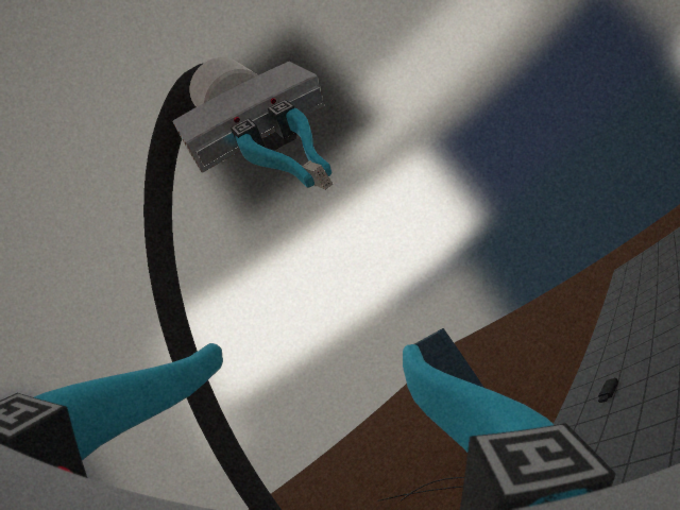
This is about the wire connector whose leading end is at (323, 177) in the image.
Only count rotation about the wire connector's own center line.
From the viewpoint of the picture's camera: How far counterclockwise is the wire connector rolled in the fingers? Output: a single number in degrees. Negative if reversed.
8.2
